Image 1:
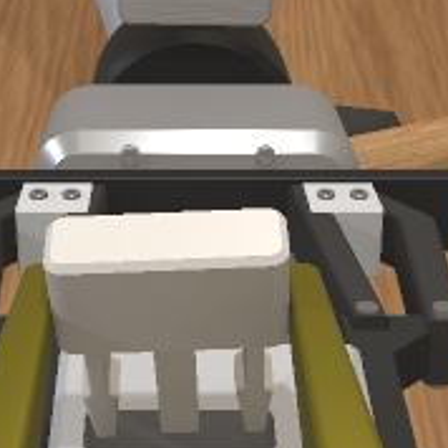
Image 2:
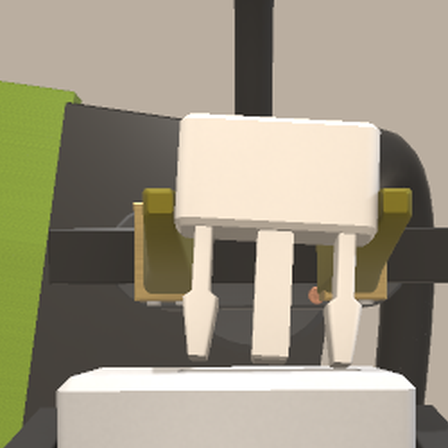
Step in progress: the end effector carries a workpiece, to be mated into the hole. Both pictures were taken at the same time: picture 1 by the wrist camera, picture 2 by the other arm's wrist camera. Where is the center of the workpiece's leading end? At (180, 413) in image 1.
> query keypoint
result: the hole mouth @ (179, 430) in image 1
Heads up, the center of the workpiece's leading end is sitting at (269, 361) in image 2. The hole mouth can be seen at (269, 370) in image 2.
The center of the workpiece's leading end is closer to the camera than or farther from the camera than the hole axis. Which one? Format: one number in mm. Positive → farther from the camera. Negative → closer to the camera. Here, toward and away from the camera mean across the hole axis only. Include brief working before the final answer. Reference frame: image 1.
Image 1: leading end at (180, 413), hole at (179, 430)
Image 2: leading end at (269, 361), hole at (269, 370)
Let g be the gap along the axis, d the offset away from image 1's camera, and s the offset to the right in image 1
s ≈ 0.1 mm
In image 1 it looks 2.5 mm out along the axis: 0.69 g + 0.72 d = 2.5
In image 2 it looks 1.3 mm out along the axis: 1.0 g - 0.05 d = 1.3
Solving: g = 1.4 mm, d = 2.1 mm
=> 2.1
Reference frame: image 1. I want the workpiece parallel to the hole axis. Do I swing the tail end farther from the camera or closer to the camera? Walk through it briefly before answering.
Leading end at (180, 413)
30 mm back along its center line: (169, 282)
If it were straight, that would be at (181, 259)
The difference has a component of 20.9 px closer to the camera
At about 4.48 px/mm, that's 20.9 / 4.48 = 4.7 mm
Its tail end leans asin(4.7 / 30) = 9° that way, so its leading end points farther from the camera
=> farther
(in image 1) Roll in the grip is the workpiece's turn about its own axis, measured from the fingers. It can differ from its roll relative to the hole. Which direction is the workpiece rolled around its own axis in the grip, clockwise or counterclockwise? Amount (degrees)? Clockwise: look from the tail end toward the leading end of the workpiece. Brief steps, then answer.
Across its leading end, its midline runs from (97, 416) to (263, 410)
Square in the fingers, that would run from (97, 416) to (263, 410)
So it's rolled about 0°
=> 0°
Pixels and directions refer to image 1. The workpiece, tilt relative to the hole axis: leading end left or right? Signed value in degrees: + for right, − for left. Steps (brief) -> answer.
Leading end at (180, 413)
30 mm back along its center line: (169, 282)
If it were straight, that would be at (181, 259)
The difference has a component of 11.4 px left
At about 7.09 px/mm, that's 11.4 / 7.09 = 1.6 mm
Its tail end leans asin(1.6 / 30) = 3° that way, so its leading end points right
=> 3
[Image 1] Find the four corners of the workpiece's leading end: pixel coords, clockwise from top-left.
(98, 395), (261, 389), (264, 431), (96, 437)
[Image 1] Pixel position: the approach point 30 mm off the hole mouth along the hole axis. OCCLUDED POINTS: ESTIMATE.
(180, 277)
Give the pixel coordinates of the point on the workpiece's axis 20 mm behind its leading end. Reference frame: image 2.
(274, 240)
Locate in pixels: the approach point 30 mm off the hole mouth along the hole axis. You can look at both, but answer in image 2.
(268, 185)
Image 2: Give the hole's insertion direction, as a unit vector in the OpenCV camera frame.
[0.00, 1.00, 0.03]
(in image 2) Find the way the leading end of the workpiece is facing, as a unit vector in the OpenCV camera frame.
[-0.05, 0.99, -0.13]
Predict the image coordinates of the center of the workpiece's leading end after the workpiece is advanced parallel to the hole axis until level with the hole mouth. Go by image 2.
(269, 370)
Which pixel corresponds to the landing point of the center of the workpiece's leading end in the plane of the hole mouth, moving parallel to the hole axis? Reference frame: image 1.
(180, 419)
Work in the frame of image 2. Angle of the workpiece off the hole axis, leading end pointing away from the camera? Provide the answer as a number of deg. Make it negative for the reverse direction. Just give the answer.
-9
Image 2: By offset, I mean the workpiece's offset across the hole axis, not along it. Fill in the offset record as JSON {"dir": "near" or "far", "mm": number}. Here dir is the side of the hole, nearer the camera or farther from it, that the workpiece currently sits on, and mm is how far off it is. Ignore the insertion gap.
{"dir": "near", "mm": 2.2}
